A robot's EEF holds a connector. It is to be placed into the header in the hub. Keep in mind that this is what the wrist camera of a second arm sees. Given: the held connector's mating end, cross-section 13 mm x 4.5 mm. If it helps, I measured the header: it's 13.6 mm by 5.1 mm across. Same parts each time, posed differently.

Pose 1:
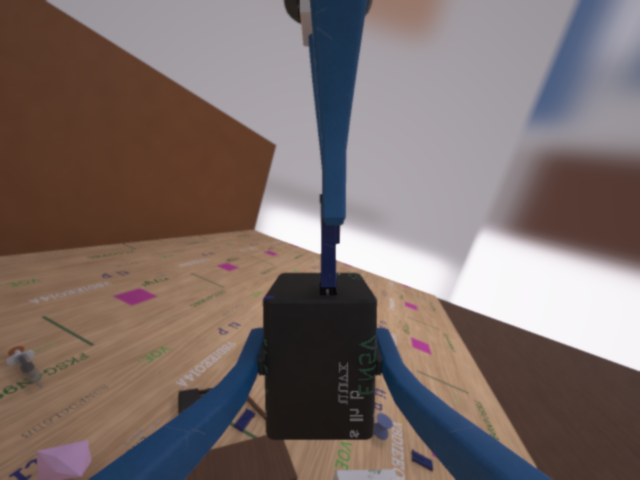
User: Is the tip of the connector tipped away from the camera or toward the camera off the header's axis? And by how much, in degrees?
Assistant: 0°
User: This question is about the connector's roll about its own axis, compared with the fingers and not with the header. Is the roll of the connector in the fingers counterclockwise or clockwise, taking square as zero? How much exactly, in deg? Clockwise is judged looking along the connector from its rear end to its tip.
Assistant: 0°
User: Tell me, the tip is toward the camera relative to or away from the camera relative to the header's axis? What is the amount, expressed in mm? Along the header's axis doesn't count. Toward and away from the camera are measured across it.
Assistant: 0 mm
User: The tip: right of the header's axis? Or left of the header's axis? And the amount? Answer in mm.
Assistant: 0 mm
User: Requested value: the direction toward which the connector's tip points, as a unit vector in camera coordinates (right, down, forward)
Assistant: [0.00, 0.99, 0.10]

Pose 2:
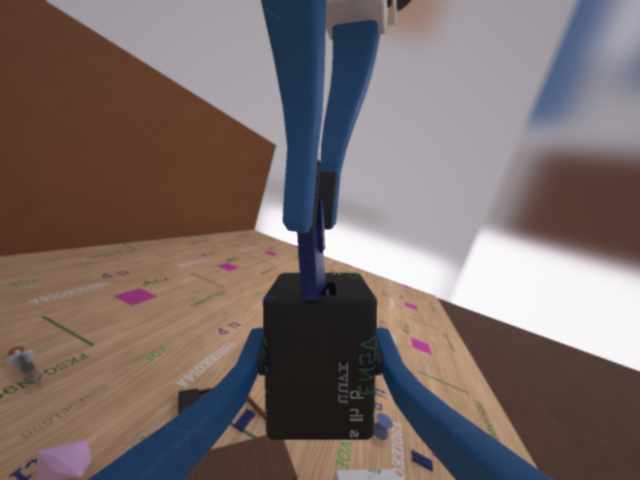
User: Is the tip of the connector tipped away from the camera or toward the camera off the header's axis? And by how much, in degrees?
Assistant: 2° away
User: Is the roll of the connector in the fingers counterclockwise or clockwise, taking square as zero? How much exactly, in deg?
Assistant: 6° counterclockwise
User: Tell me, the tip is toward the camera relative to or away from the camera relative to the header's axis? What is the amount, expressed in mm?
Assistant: 6 mm toward
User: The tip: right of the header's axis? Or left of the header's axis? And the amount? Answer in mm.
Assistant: 4 mm left
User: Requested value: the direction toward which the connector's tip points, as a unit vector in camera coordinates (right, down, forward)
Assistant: [0.06, 0.99, 0.14]

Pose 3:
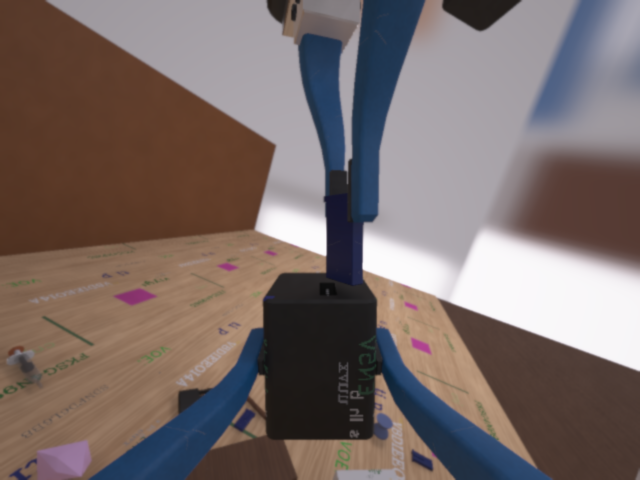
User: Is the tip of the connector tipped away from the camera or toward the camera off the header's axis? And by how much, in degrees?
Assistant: 2° toward
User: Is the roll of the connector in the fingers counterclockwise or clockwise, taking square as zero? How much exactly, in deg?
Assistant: 18° counterclockwise
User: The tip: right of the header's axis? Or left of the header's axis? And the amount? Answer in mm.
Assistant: 5 mm right
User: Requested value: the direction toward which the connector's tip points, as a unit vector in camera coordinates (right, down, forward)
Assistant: [0.00, 1.00, 0.07]

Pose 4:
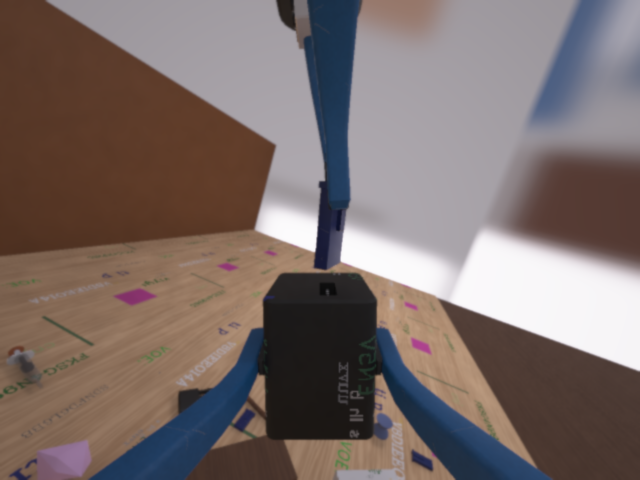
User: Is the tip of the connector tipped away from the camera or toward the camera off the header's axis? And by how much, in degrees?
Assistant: 3° away
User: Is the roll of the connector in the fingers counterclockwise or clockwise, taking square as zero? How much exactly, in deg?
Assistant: 24° clockwise
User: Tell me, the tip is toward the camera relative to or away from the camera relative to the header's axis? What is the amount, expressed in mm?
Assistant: 5 mm away
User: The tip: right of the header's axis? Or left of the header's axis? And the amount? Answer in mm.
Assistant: 0 mm
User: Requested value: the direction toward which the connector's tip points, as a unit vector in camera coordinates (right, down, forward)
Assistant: [-0.09, 0.98, 0.15]

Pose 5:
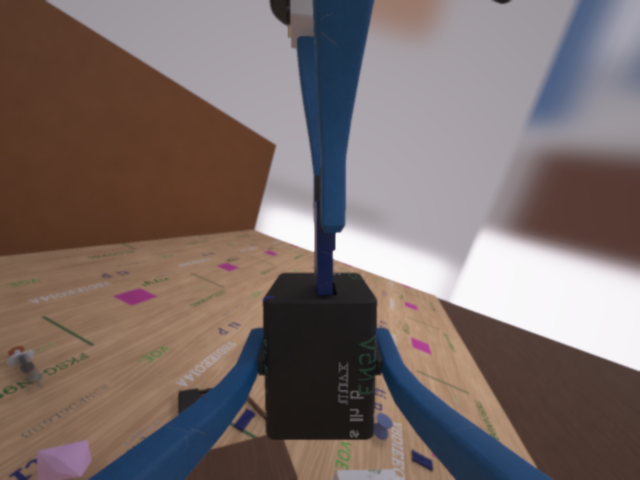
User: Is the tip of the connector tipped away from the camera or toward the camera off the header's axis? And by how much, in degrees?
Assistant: 1° away
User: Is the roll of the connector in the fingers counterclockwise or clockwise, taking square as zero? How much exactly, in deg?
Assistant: 0°
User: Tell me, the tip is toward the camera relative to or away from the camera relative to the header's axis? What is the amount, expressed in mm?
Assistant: 1 mm toward
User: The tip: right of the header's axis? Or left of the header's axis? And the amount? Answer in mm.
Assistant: 2 mm left
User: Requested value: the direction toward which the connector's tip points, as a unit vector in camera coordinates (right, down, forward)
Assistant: [0.00, 0.99, 0.11]

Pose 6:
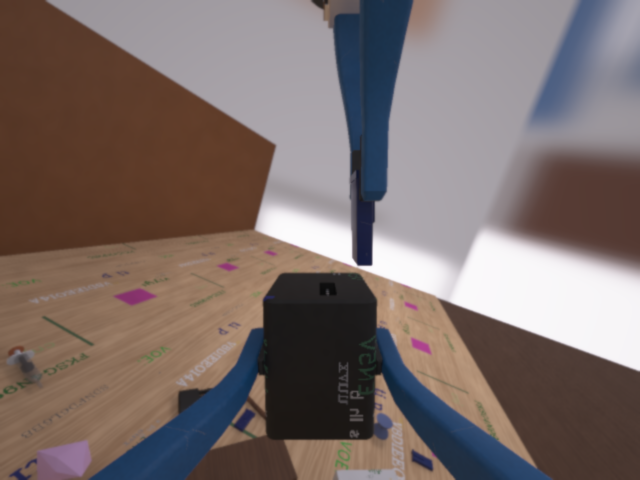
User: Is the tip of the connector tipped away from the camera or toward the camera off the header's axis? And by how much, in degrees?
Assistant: 0°
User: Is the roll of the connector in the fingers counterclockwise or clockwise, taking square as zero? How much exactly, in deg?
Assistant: 0°
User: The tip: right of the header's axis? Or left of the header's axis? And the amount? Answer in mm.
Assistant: 10 mm right
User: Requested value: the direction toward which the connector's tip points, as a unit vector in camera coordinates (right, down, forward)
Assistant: [0.02, 0.99, 0.10]

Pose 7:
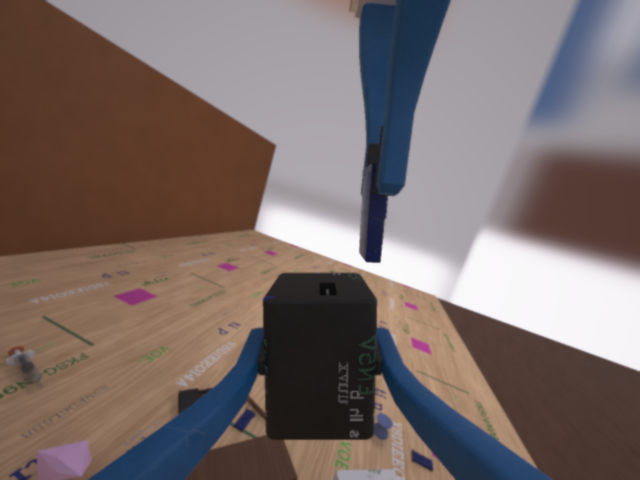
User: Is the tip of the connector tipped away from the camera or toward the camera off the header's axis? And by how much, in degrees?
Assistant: 3° away
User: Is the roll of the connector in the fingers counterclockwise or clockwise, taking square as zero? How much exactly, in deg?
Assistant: 0°
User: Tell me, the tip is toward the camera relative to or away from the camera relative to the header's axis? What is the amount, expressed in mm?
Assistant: 0 mm
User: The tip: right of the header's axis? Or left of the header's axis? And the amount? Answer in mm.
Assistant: 12 mm right
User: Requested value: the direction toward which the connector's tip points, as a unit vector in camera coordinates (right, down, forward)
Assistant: [-0.04, 0.99, 0.15]

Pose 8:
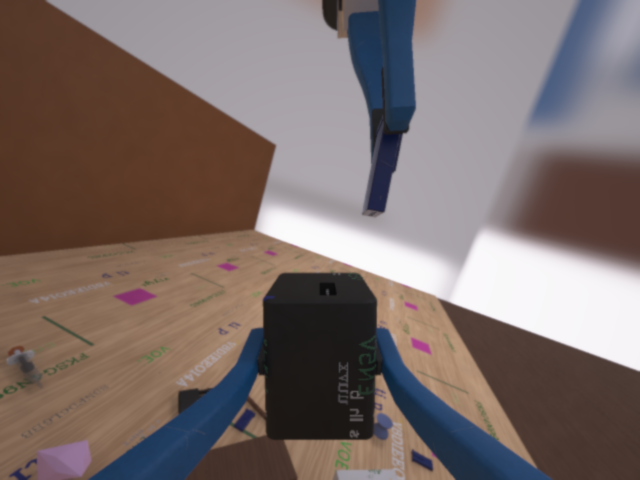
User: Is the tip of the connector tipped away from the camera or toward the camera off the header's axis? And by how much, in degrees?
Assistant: 7° toward
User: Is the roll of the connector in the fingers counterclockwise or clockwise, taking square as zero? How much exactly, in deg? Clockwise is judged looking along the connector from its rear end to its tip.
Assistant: 2° counterclockwise
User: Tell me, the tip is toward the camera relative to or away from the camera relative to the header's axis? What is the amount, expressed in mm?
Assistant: 5 mm toward
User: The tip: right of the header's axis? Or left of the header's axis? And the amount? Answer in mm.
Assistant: 13 mm right
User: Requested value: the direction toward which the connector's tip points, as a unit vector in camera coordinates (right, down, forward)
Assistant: [-0.19, 0.98, 0.00]
